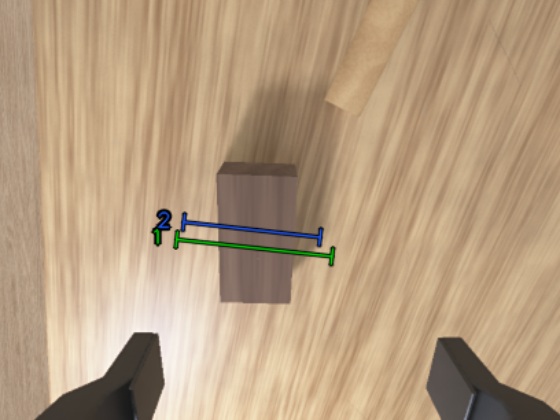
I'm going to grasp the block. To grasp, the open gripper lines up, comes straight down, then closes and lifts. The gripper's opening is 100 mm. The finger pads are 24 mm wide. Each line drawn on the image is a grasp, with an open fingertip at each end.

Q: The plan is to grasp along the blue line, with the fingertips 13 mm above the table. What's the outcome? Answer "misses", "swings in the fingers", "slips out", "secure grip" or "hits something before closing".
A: secure grip
